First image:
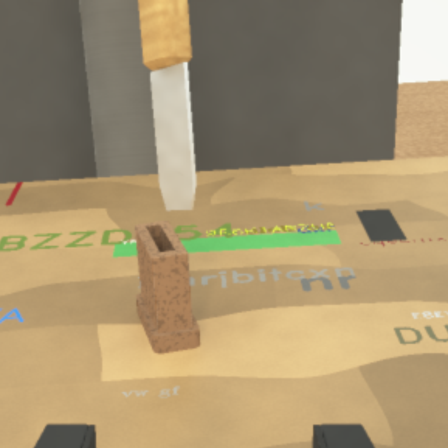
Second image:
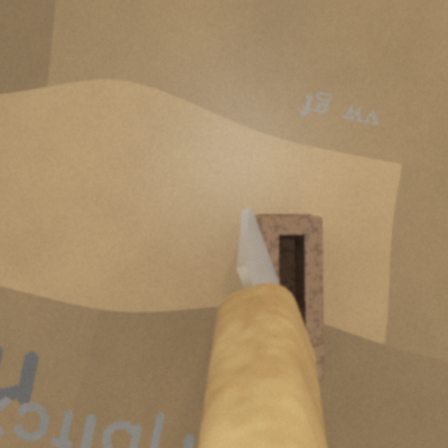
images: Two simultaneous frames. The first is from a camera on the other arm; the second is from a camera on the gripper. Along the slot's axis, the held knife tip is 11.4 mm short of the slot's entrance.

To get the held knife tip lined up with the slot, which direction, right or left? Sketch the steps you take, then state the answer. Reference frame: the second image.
Leading end at (266, 252), slot at (292, 299)
Gap along the axis ≈ 11.4 mm
Pushed straight in, it lands at (263, 254)
Its miss has a component of 29.2 px left
Scale that way ≈ 5.29 px/mm
Offset = 29.2 / 5.29 = 5.5 mm
Answer: right
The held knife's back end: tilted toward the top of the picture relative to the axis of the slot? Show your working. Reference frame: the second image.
Leading end at (266, 252)
50 mm back along its center line: (266, 356)
If it were straight, that would be at (285, 243)
The difference has a component of 113.0 px toward the bottom of the picture
At about 7.76 px/mm, that's 113.0 / 7.76 = 14.6 mm
Its back end leans asin(14.6 / 50) = 17° that way, so its leading end points toward the top of the picture
Answer: no
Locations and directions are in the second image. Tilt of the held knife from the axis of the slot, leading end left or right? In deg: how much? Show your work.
Leading end at (266, 252)
50 mm back along its center line: (266, 356)
If it were straight, that would be at (285, 243)
The difference has a component of 17.5 px left
At about 7.75 px/mm, that's 17.5 / 7.75 = 2.3 mm
Its back end leans asin(2.3 / 50) = 3° that way, so its leading end points right
Answer: 3° right
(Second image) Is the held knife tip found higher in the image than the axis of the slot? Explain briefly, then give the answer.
Leading end at (266, 252), slot at (292, 299)
Gap along the axis ≈ 11.4 mm
Pushed straight in, it lands at (263, 254)
Its miss has a component of 45.2 px toward the top of the picture
Scale that way ≈ 5.3 px/mm
Offset = 45.2 / 5.3 = 8.5 mm
Answer: yes
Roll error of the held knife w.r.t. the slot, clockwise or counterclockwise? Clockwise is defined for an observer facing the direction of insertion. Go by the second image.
counterclockwise
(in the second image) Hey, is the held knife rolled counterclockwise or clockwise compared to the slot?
counterclockwise
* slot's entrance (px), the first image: (160, 237)
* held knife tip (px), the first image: (179, 210)
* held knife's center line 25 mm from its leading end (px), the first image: (172, 126)
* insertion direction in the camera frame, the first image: [0.06, 0.86, 0.50]
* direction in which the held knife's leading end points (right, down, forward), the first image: [0.07, 0.97, 0.23]
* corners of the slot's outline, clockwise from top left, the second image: (278, 234), (304, 234), (306, 363), (280, 364)
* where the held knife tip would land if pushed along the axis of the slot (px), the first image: (181, 244)
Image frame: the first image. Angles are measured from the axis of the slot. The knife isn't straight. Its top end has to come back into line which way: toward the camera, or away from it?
toward
